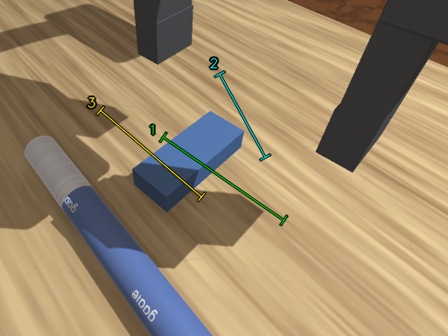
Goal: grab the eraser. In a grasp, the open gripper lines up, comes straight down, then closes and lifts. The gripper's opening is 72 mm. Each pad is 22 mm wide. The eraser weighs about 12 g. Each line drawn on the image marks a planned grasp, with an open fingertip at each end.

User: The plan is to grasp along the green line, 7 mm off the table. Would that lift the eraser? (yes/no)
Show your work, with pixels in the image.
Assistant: Open fingertips: [163, 137] and [283, 220]
Way in: clear.
The fingers overlap it by 5 mm from their tips.
Width at the pads: 22 mm
Once gripped, the pads press on it head-on.
Weight: about 12 g
Center of mass: [190, 157], 0 mm horizontally from the middle of where it's gripped
The pads can hold that.
Answer: yes
